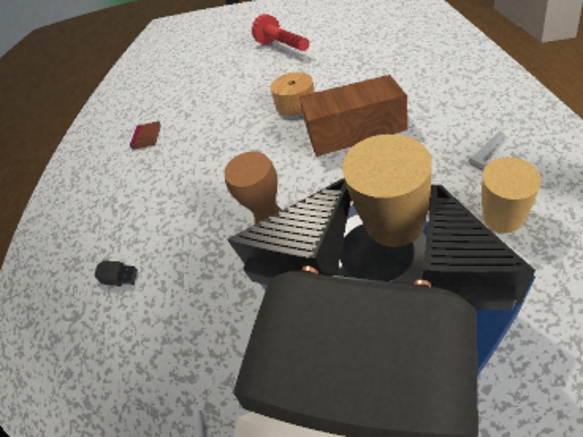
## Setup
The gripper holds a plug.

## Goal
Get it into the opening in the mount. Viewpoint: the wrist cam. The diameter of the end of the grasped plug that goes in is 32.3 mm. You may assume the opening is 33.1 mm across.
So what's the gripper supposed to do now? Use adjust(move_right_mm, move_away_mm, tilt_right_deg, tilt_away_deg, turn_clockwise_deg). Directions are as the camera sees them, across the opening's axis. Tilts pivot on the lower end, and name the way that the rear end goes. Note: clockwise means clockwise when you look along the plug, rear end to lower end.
adjust(-10.4, -10.8, 1, 0, 0)
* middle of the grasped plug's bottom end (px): (395, 221)
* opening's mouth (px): (376, 250)
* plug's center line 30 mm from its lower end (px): (388, 176)
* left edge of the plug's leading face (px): (365, 225)
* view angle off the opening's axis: 33°
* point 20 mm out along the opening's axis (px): (370, 224)
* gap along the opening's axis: 5.1 mm
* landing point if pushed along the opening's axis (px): (396, 228)
